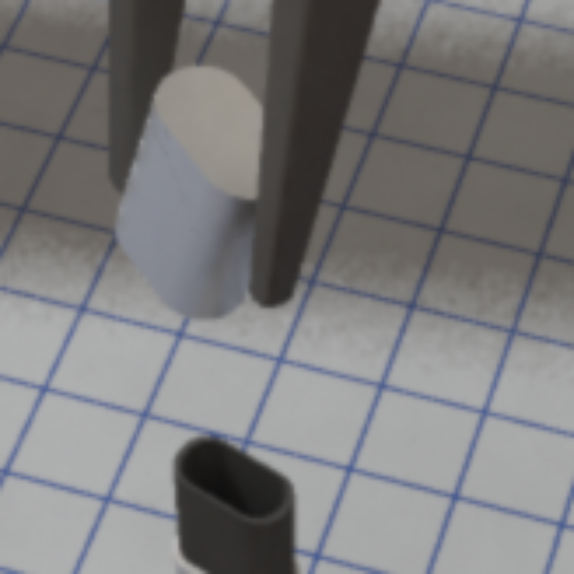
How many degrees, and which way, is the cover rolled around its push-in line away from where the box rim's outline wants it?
17° clockwise.
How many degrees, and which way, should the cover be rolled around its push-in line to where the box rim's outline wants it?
17° counterclockwise.
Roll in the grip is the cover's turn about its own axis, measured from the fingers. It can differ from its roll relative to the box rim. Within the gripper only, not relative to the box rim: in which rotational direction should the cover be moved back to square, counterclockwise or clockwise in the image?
Clockwise
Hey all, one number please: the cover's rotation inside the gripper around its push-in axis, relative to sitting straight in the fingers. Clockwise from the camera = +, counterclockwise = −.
-5°
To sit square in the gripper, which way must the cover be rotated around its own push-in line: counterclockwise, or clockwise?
It must be rotated clockwise, by 5 degrees.
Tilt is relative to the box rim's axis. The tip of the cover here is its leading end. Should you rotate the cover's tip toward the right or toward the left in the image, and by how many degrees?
Toward the right, 14°
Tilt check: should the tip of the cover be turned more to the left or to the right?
right
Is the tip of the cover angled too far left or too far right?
Too far left
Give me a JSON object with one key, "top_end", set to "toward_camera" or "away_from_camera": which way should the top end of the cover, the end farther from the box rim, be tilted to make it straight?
{"top_end": "away_from_camera"}
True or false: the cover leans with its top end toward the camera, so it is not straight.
True
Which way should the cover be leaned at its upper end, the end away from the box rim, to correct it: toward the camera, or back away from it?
Back away from it
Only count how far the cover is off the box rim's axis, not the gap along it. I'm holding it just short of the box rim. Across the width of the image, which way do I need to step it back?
To the right.
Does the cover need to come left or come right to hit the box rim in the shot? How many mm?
Right, 6.2 mm
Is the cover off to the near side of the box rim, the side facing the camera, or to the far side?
far
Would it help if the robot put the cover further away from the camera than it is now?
No
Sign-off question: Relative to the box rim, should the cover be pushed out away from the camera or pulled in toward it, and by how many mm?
In toward the camera, 38.6 mm
